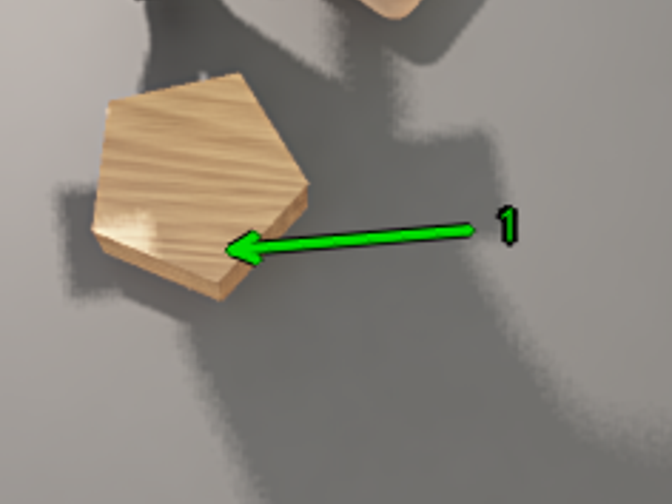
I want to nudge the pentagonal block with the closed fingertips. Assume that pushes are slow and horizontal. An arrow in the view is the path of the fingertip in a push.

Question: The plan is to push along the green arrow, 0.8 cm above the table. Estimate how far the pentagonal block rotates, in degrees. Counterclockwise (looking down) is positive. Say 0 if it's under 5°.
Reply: -24
